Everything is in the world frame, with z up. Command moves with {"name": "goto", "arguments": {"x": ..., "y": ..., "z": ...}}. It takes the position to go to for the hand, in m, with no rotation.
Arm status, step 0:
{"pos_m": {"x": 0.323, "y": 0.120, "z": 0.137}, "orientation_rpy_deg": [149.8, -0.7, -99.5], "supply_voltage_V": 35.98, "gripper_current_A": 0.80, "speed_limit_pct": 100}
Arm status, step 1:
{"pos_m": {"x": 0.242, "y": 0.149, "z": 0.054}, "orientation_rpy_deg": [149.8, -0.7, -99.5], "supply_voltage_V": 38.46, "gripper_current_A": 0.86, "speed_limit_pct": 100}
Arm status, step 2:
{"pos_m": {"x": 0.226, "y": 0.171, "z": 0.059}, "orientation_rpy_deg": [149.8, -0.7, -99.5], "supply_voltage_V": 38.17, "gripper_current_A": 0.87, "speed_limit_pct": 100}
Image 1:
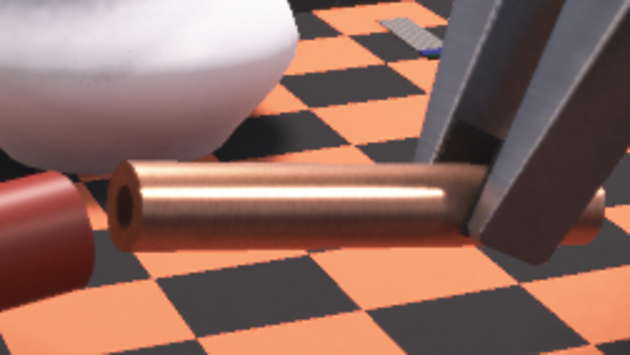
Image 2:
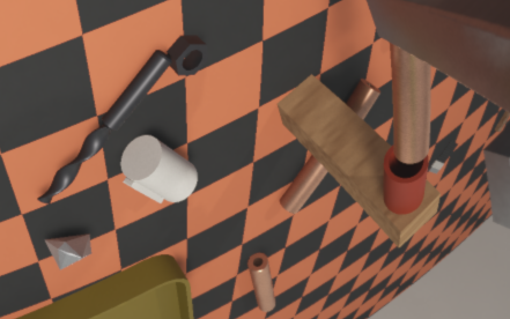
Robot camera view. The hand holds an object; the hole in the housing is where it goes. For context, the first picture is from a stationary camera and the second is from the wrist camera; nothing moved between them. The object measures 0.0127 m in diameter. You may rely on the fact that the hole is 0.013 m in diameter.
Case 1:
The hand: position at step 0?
{"x": 0.323, "y": 0.120, "z": 0.137}

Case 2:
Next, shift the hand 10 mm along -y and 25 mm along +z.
{"name": "goto", "arguments": {"x": 0.226, "y": 0.161, "z": 0.084}}
